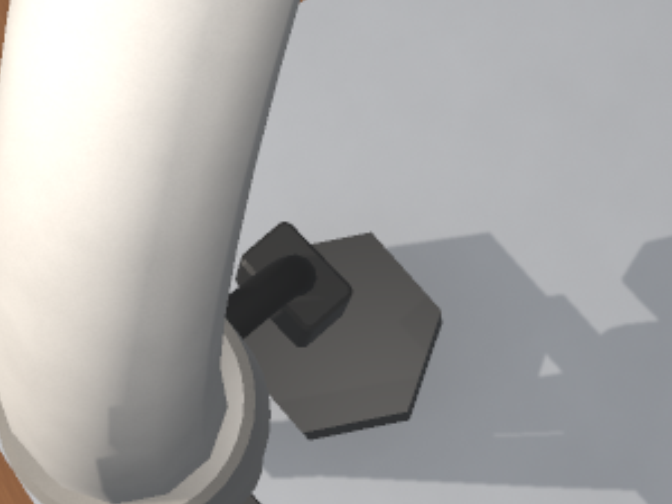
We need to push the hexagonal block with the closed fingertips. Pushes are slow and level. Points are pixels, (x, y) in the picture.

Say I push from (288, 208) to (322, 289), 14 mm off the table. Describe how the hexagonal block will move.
It slides along with almost no turn.
